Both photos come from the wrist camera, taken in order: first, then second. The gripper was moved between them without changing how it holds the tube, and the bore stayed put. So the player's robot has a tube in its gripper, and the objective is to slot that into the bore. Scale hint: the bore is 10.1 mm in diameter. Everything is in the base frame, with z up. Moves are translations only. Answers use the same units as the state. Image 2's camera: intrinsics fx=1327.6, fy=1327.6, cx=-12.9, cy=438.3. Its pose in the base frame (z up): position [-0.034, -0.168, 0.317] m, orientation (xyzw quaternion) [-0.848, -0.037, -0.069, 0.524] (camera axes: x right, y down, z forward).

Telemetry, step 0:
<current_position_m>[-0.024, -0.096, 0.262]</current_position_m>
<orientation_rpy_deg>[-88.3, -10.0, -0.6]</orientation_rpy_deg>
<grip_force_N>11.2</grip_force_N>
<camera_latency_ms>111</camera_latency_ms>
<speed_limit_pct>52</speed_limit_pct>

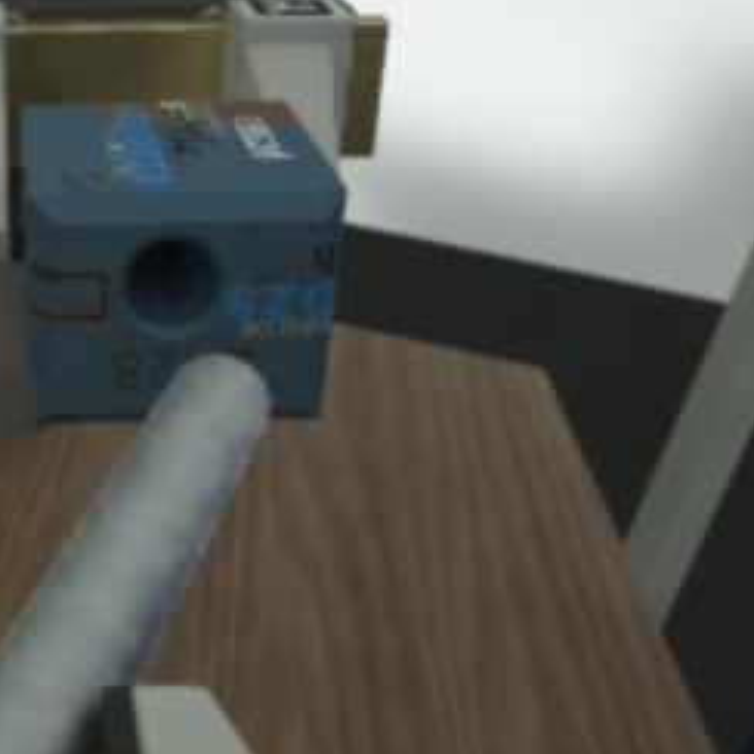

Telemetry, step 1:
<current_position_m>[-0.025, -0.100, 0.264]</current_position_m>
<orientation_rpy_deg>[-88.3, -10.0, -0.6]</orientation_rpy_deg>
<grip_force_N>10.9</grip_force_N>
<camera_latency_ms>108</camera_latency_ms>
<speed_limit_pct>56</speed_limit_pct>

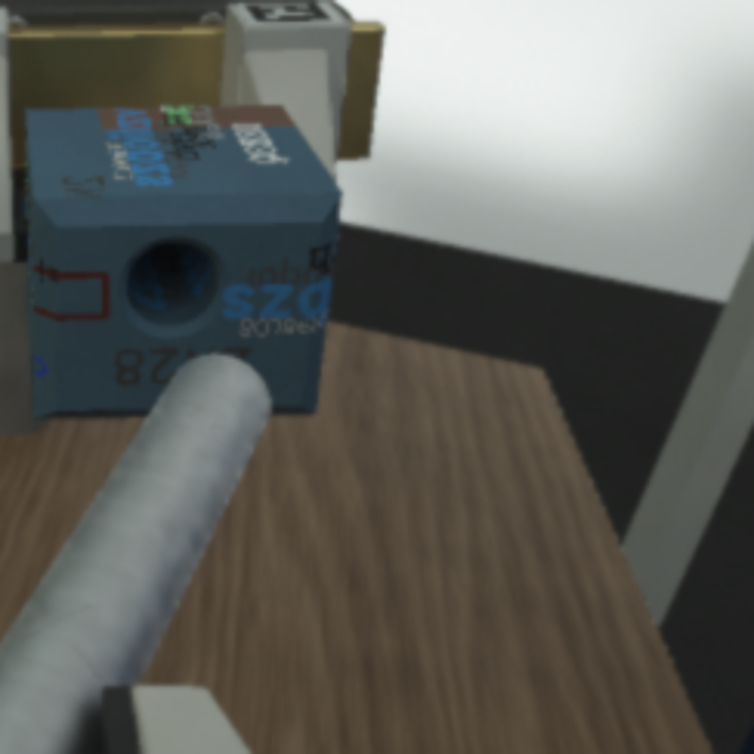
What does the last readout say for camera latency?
108 ms
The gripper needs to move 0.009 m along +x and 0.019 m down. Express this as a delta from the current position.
[0.009, 0.000, -0.019]
